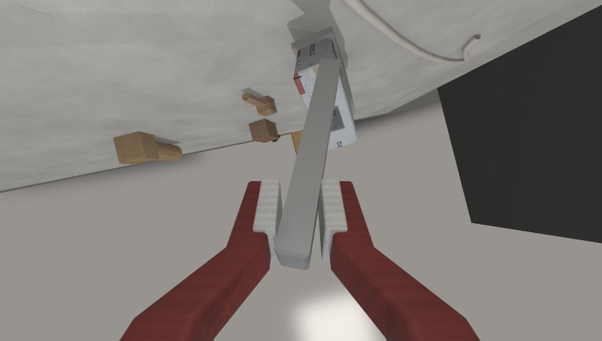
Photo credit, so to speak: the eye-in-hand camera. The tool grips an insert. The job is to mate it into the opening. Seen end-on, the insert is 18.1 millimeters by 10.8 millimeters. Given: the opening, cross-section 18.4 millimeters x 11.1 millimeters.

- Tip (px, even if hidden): x=329, y=72
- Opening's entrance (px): x=333, y=119
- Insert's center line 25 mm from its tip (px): x=324, y=100
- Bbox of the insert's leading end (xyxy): [321, 59, 338, 85]
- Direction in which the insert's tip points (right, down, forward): [0.18, -0.81, 0.55]
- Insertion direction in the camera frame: [0.05, -0.71, 0.70]
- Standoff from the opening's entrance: 3.9 mm
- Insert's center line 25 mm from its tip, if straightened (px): x=331, y=93
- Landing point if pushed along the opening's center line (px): x=329, y=70
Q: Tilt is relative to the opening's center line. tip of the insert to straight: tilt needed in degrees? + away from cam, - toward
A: +9°
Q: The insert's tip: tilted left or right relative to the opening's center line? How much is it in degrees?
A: 9 degrees right
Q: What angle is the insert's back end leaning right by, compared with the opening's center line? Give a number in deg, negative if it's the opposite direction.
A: -9
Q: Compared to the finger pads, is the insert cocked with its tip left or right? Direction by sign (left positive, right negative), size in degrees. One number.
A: -11
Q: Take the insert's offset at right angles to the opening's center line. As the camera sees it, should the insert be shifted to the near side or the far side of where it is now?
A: the far side
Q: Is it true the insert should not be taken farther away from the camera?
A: No
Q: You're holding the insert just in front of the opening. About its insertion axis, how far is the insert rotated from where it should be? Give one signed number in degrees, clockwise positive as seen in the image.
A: +22°
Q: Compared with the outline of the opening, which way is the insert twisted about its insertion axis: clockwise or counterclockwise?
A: It's twisted clockwise.
